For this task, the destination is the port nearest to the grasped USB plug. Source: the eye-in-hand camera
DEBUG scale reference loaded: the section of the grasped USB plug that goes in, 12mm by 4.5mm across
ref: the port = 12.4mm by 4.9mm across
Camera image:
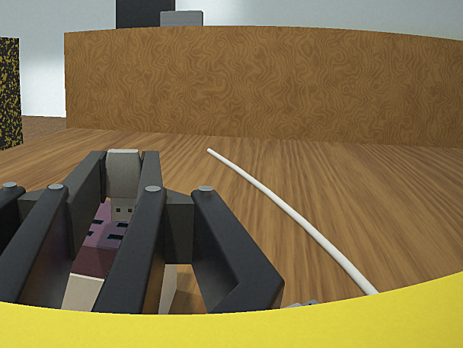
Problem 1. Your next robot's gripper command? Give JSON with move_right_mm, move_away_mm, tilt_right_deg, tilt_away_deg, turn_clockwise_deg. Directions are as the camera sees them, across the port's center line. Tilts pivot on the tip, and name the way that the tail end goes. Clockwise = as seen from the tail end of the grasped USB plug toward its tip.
{"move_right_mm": -2.1, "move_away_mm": -0.2, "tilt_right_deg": 0, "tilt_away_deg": 0, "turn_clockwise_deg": 12}
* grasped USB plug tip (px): [124, 219]
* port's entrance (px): [121, 237]
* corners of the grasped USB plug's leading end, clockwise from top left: [112, 217], [138, 218], [137, 222], [111, 221]
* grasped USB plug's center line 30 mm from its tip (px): [123, 156]
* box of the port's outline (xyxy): [106, 234, 135, 241]
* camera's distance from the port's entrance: 16.8 cm
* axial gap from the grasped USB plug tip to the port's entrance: 9 mm
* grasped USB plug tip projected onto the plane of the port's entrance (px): [125, 237]
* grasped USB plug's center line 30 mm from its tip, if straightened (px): [123, 156]
